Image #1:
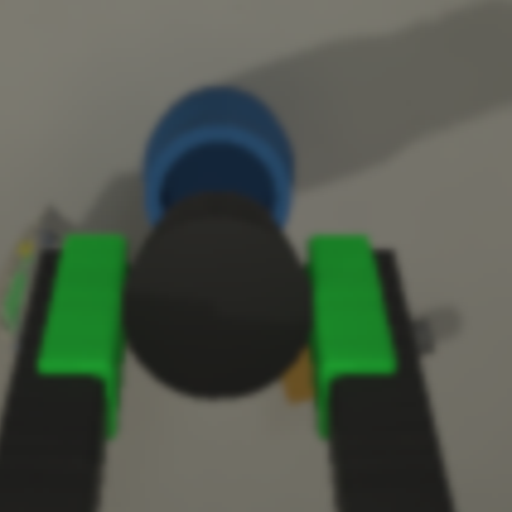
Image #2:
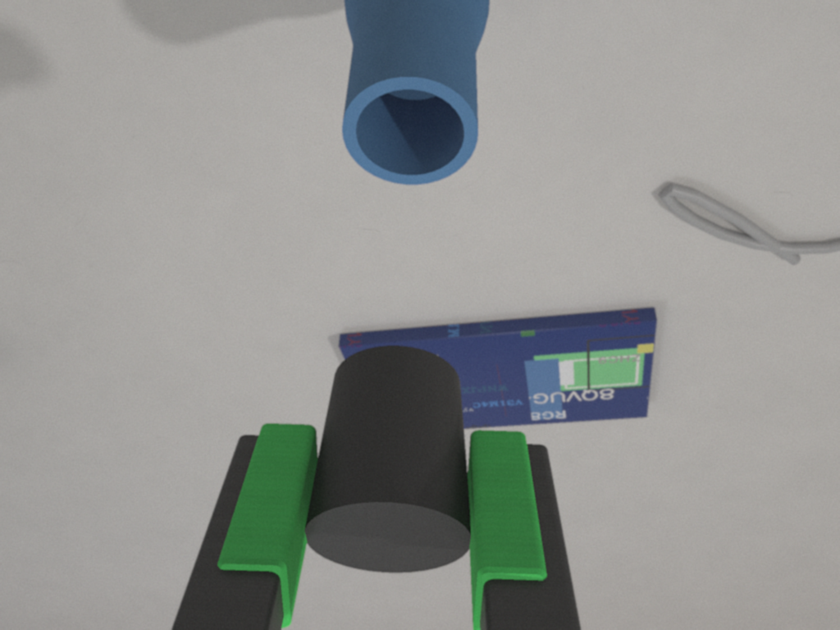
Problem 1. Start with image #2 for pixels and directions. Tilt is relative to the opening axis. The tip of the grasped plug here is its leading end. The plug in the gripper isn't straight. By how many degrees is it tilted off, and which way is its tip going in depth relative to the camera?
3°, tip away from the camera
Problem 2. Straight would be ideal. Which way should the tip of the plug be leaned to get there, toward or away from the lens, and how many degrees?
Toward the lens, 3°
